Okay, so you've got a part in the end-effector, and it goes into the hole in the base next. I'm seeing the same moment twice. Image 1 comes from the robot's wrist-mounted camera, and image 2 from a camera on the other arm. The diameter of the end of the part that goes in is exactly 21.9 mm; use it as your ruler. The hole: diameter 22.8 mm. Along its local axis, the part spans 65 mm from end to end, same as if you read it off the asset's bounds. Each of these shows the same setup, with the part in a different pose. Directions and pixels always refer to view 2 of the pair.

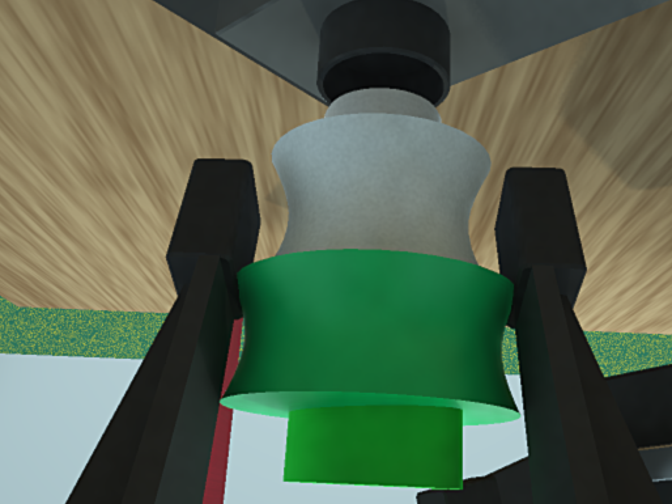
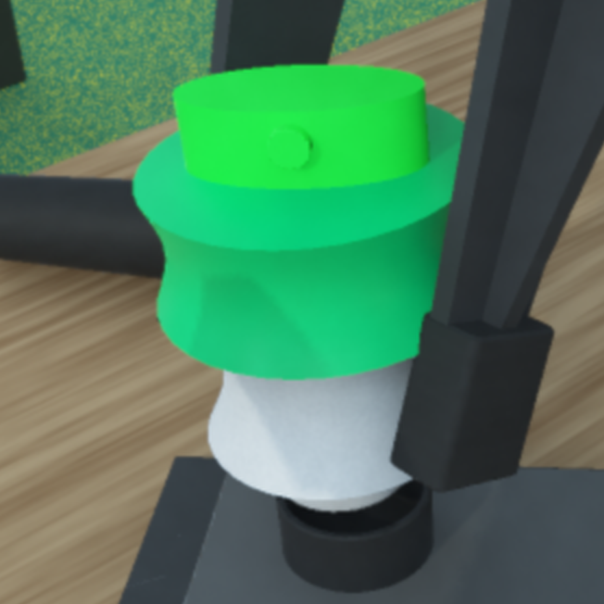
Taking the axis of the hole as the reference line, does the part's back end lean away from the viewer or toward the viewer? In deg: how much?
0°
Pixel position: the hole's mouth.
(353, 487)
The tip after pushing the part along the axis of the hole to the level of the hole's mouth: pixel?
(344, 493)

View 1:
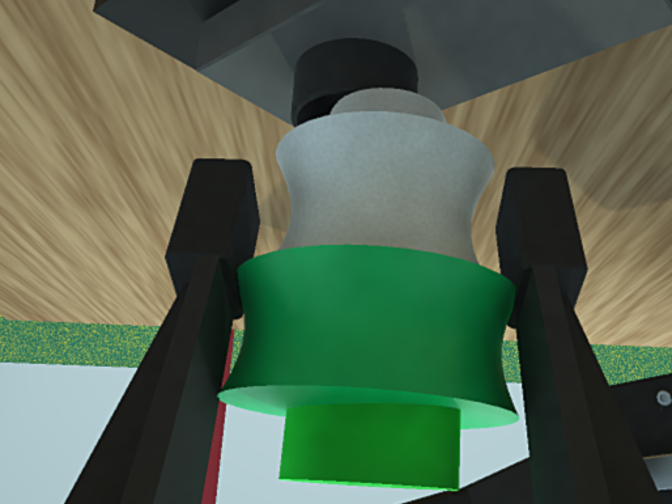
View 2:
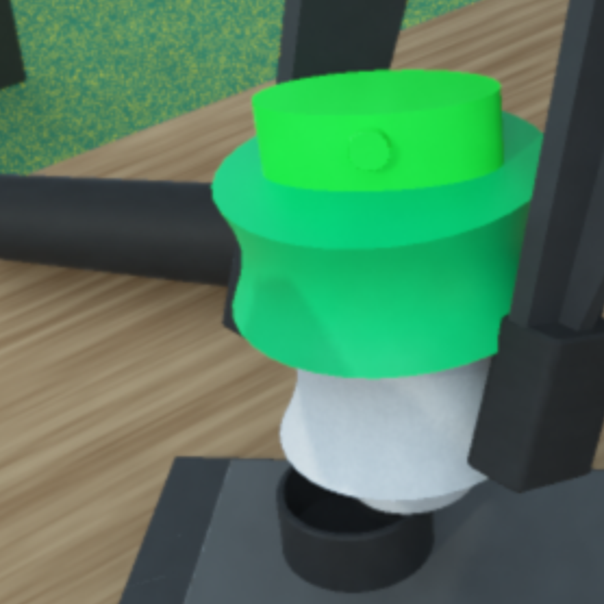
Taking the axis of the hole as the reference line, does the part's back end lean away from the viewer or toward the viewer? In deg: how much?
away, 1°
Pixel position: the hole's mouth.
(353, 487)
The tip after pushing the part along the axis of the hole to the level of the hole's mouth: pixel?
(413, 484)
